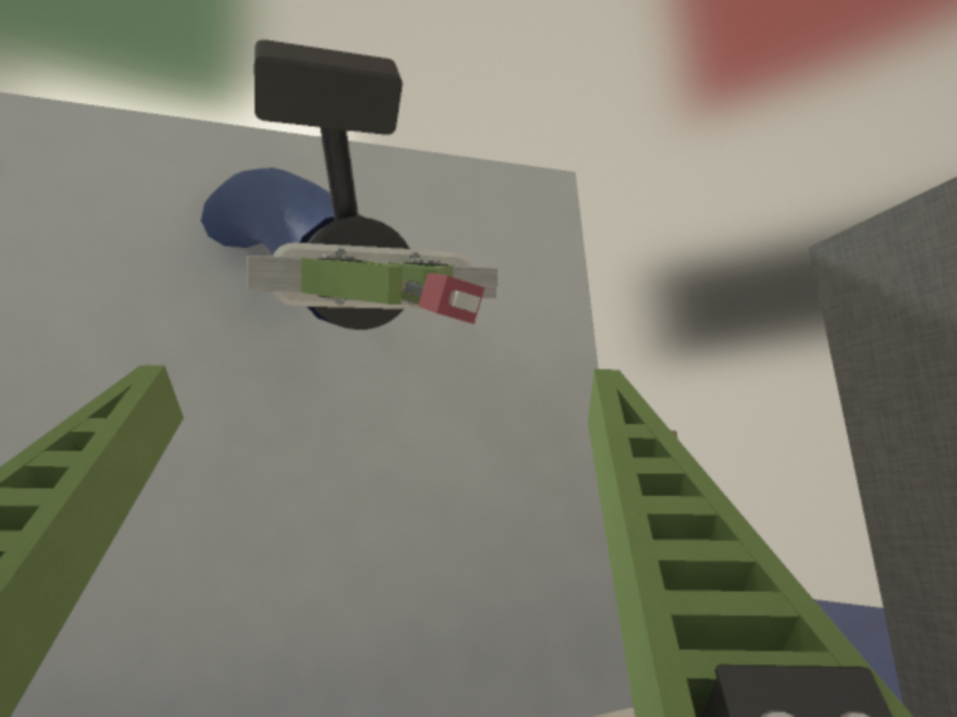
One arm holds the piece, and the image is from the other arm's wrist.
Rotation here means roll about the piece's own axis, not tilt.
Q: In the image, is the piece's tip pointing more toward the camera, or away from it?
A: toward

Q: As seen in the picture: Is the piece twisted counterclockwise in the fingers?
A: no
